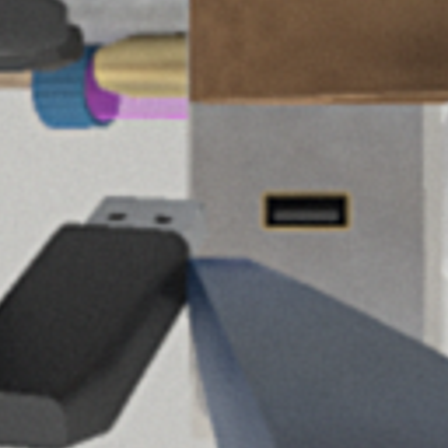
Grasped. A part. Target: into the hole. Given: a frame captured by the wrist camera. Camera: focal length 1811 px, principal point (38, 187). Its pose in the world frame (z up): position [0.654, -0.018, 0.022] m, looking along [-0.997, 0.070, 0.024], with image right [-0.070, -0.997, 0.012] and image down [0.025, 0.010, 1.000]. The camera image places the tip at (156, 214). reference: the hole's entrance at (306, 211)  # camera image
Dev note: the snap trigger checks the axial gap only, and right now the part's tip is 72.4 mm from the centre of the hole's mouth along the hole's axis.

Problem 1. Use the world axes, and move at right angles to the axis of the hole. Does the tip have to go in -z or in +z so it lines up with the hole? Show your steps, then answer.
Move right ≈ 11.5 mm, along [0.15, -0.99, 0.01]
Move down in the image ≈ 2.3 mm, along [0.00, 0.01, 1.00]
z: 11.5 × 0.01 + 2.3 × 1.0 = 2.4 mm
So: +z
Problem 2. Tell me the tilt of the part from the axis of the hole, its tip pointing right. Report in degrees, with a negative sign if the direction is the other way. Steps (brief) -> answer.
Tip at (156, 214)
30 mm back along its center line: (68, 342)
If it were straight, that would be at (108, 227)
The difference has a component of 44.8 px left
At about 9.92 px/mm, that's 44.8 / 9.92 = 4.5 mm
Its tail end leans asin(4.5 / 30) = 9° that way, so its tip points right
So: 9
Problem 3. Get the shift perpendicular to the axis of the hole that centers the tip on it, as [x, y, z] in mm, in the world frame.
[1.7, -11.3, 2.4]
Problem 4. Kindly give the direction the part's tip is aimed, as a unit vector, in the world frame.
[-0.87, -0.29, -0.39]
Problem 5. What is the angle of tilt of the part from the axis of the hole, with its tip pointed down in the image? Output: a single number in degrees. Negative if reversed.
-23
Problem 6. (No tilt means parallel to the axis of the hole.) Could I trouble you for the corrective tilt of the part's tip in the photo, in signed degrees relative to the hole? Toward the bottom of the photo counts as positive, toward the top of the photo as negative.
+23°
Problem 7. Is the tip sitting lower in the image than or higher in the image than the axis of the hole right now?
higher
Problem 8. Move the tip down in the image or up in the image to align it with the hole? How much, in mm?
2.3 mm down
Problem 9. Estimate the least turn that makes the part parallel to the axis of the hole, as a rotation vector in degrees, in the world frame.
[-3, 23, -9]
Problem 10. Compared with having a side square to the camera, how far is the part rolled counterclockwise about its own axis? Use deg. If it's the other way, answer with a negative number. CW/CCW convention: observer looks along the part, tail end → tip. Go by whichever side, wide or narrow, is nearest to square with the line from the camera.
35
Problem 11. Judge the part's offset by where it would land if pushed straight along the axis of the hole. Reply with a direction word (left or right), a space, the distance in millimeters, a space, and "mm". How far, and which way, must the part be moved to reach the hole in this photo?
right 11.5 mm
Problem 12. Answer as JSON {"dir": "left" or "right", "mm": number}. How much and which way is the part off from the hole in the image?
{"dir": "left", "mm": 11.5}
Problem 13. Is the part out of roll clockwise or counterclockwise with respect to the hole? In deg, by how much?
2° clockwise
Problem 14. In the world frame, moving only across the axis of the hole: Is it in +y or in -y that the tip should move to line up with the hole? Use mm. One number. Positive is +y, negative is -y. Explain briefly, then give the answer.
Move right ≈ 11.5 mm, along [0.15, -0.99, 0.01]
Move down in the image ≈ 2.3 mm, along [0.00, 0.01, 1.00]
y: 11.5 × -0.99 + 2.3 × 0.01 = -11.4 mm
So: -11.4
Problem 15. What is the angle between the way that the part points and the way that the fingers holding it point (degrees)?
25
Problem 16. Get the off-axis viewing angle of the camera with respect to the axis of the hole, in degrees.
5
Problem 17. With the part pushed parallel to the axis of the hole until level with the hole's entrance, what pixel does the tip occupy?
(230, 195)
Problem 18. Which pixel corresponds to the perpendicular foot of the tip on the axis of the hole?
(257, 235)
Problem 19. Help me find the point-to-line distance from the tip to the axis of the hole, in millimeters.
11.7
